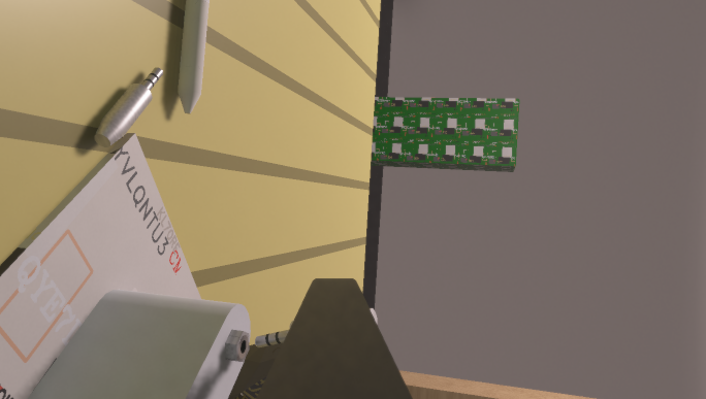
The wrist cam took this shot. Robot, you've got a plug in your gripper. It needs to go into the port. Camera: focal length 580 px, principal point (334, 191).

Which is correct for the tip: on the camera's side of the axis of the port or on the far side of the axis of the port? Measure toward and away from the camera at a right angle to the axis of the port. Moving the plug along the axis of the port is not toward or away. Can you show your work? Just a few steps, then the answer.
Tip at (257, 342), port at (243, 346)
Gap along the axis ≈ 2.2 mm
Pushed straight in, it lands at (250, 341)
Its miss has a component of 6.2 px away from the camera
Scale that way ≈ 1.29 px/mm
Offset = 6.2 / 1.29 = 4.8 mm
=> Far side
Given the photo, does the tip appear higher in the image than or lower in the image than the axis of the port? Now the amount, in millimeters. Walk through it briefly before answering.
Tip at (257, 342), port at (243, 346)
Gap along the axis ≈ 2.2 mm
Pushed straight in, it lands at (250, 341)
Its miss has a component of 6.4 px up in the image
Scale that way ≈ 3.41 px/mm
Offset = 6.4 / 3.41 = 1.9 mm
=> 1.9 mm higher
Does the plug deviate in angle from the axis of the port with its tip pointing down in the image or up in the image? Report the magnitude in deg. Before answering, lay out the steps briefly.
Tip at (257, 342)
10 mm back along its center line: (284, 336)
If it were straight, that would be at (287, 346)
The difference has a component of 9.6 px up in the image
At about 3.42 px/mm, that's 9.6 / 3.42 = 2.8 mm
Its tail end leans asin(2.8 / 10) = 16° that way, so its tip points down in the image
=> 16 degrees down
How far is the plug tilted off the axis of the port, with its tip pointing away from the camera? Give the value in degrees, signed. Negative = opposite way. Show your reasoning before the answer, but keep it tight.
Tip at (257, 342)
10 mm back along its center line: (284, 336)
If it were straight, that would be at (287, 346)
The difference has a component of 2.2 px towards the camera
At about 1.1 px/mm, that's 2.2 / 1.1 = 2.0 mm
Its tail end leans asin(2.0 / 10) = 12° that way, so its tip points away from the camera
=> 12
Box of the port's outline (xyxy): [240, 340, 246, 353]
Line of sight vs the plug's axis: 58 degrees
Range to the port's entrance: 18.3 cm
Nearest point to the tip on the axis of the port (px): (250, 347)
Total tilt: 20 degrees
